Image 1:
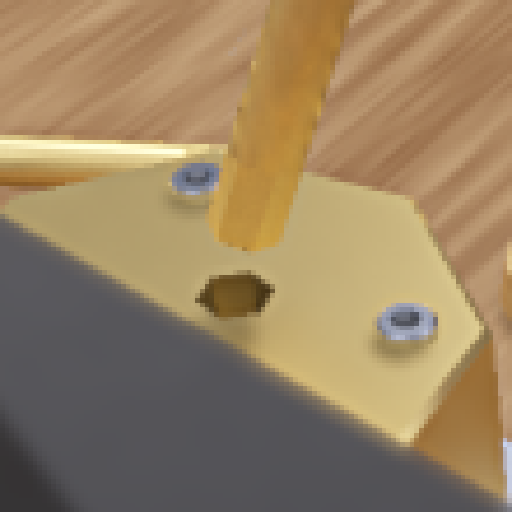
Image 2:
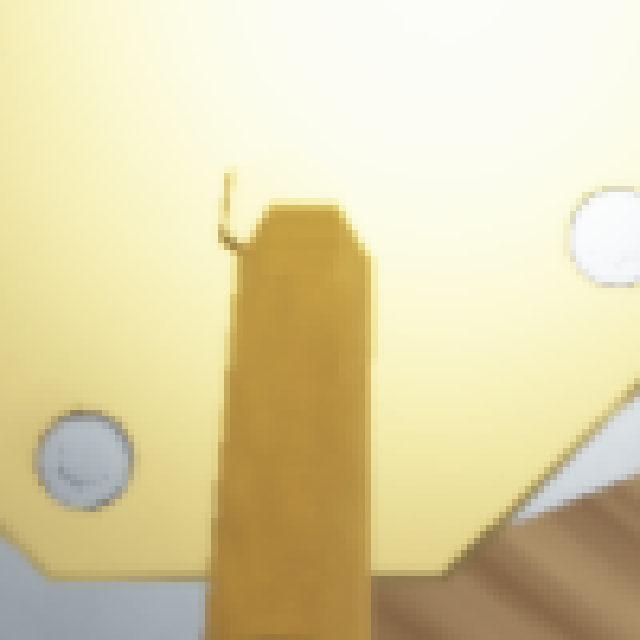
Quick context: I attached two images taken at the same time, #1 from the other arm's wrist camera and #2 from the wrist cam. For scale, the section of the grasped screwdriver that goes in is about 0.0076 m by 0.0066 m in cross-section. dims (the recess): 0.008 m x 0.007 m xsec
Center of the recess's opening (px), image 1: [235, 294]
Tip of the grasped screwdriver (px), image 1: [241, 234]
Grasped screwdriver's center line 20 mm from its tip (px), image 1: [291, 70]
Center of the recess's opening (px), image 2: [282, 214]
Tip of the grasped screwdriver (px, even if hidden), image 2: [304, 255]
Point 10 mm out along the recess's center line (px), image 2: [274, 226]
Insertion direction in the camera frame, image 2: [0.05, -0.25, 0.97]
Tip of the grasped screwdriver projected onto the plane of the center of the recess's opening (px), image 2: [308, 246]
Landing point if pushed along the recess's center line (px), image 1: [249, 282]
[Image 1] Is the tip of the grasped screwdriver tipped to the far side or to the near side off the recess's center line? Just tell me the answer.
Near side
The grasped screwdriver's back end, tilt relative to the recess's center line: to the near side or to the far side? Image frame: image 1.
Far side
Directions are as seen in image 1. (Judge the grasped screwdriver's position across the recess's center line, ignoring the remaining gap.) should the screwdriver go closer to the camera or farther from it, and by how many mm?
closer to the camera, 1.8 mm
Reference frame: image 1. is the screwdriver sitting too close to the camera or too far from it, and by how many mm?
too far from the camera, 1.8 mm
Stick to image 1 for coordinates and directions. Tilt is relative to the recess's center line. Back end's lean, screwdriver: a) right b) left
a
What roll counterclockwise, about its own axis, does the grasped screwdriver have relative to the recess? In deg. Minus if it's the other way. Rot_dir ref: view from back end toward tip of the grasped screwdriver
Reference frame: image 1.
-23
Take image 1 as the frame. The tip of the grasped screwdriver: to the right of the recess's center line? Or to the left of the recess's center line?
Right
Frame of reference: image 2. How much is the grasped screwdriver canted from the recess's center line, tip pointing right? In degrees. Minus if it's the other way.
-1
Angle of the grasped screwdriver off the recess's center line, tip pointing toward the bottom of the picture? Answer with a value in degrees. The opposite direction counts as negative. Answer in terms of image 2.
-21
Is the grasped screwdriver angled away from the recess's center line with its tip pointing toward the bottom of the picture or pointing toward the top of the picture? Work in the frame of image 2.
Up
